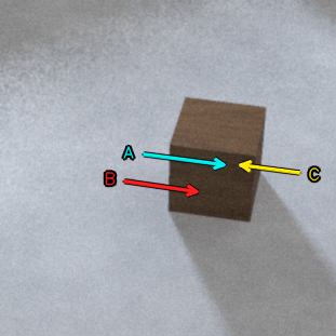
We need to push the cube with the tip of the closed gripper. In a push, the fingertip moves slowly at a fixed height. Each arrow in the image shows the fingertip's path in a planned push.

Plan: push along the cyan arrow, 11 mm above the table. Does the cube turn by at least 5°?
Yes.
